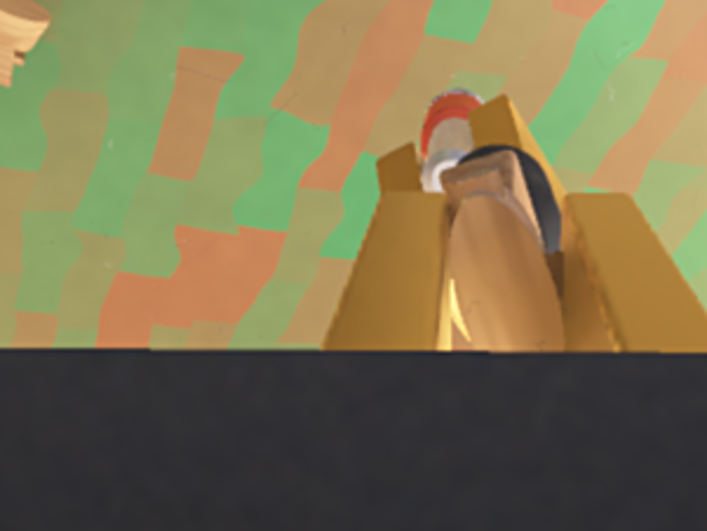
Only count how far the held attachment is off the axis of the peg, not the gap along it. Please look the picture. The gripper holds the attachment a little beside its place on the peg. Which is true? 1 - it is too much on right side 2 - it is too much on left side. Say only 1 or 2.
1

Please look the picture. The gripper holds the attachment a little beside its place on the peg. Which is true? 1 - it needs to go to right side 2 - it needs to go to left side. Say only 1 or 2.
2
